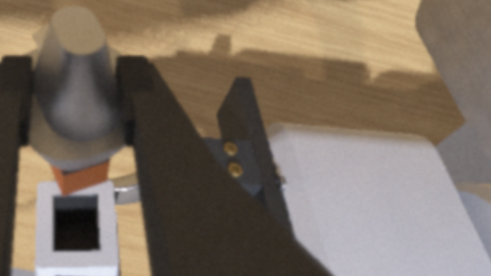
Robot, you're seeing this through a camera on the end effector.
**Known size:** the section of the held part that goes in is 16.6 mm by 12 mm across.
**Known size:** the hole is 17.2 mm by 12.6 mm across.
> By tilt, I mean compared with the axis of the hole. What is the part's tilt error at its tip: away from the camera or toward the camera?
The tip is off by 3° away from the camera.
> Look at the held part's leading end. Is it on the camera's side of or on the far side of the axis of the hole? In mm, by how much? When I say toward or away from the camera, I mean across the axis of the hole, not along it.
2.8 mm to the far side
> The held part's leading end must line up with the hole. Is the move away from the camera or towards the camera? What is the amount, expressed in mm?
2.8 mm towards
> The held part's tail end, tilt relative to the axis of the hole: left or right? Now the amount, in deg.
3 degrees right
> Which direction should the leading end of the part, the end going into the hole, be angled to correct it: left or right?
right
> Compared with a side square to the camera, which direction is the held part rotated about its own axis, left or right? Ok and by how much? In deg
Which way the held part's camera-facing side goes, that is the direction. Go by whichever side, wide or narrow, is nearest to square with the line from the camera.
23 degrees right
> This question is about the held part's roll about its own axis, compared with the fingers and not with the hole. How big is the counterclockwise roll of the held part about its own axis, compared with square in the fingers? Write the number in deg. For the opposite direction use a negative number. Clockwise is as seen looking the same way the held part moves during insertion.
20
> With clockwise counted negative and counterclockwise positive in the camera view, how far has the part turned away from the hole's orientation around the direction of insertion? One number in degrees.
+20°
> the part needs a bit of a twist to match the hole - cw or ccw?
cw
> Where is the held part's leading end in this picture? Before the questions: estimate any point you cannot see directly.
(73, 163)
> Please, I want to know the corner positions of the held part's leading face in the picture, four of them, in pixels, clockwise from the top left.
(42, 145), (82, 133), (105, 182), (63, 196)
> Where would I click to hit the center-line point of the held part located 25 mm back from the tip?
(75, 106)
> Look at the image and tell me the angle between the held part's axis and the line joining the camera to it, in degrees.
31
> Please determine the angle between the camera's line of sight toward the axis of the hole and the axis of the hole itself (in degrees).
28
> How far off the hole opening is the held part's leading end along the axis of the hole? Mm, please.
25.5 mm
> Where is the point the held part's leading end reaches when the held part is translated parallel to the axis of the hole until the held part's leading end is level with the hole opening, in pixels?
(75, 213)
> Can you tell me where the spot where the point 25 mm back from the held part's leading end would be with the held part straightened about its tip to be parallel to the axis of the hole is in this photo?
(70, 101)
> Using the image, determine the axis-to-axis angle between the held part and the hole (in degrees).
4
